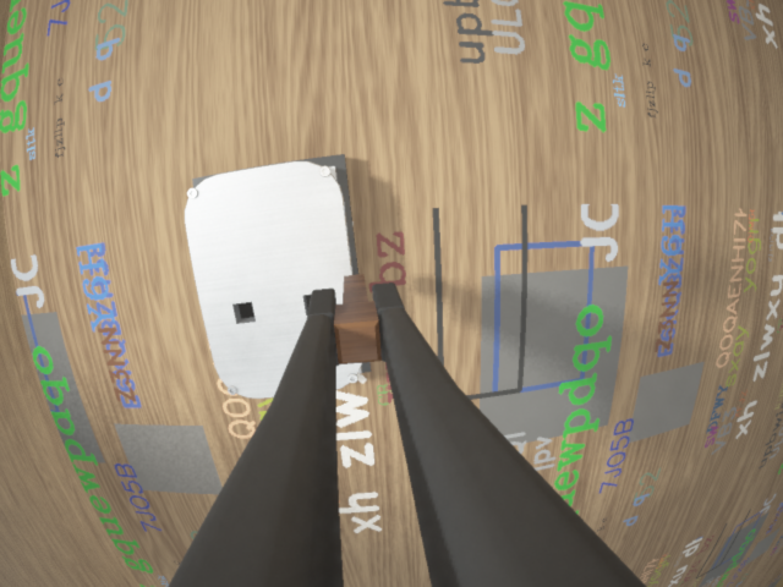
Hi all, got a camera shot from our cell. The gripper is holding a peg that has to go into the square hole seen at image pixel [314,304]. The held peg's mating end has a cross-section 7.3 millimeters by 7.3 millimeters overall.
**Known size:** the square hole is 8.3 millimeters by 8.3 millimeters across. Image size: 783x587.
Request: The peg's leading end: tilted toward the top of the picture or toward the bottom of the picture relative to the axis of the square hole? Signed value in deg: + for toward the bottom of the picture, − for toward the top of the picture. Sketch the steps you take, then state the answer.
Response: Leading end at (354, 284)
50 mm back along its center line: (357, 332)
If it were straight, that would be at (355, 329)
The difference has a component of 3.1 px toward the bottom of the picture
At about 3.81 px/mm, that's 3.1 / 3.81 = 0.8 mm
Its tail end leans asin(0.8 / 50) = 1° that way, so its leading end points toward the top of the picture
Final answer: -1

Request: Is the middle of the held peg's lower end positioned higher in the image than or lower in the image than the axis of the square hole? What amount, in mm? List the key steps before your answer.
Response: Leading end at (354, 284), square hole at (314, 304)
Gap along the axis ≈ 6.7 mm
Pushed straight in, it lands at (354, 280)
Its miss has a component of 22.6 px toward the top of the picture
Scale that way ≈ 2.54 px/mm
Offset = 22.6 / 2.54 = 8.9 mm
Final answer: 8.9 mm higher

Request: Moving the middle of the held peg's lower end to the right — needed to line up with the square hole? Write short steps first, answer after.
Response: Leading end at (354, 284), square hole at (314, 304)
Gap along the axis ≈ 6.7 mm
Pushed straight in, it lands at (354, 280)
Its miss has a component of 40.7 px to the right
Scale that way ≈ 2.61 px/mm
Offset = 40.7 / 2.61 = 15.6 mm
Final answer: No

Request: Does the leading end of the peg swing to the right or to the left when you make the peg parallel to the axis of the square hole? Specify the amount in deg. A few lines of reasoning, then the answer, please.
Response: Leading end at (354, 284)
50 mm back along its center line: (357, 332)
If it were straight, that would be at (355, 329)
The difference has a component of 2.4 px to the right
At about 4.04 px/mm, that's 2.4 / 4.04 = 0.6 mm
Its tail end leans asin(0.6 / 50) = 1° that way, so its leading end points to the left
Final answer: 1° right

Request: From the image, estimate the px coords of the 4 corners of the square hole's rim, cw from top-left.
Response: (302, 295), (323, 292), (327, 313), (305, 315)

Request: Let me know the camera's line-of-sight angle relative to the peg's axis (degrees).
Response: 14

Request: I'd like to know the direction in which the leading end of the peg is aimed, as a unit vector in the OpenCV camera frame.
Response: [-0.10, -0.26, 0.96]
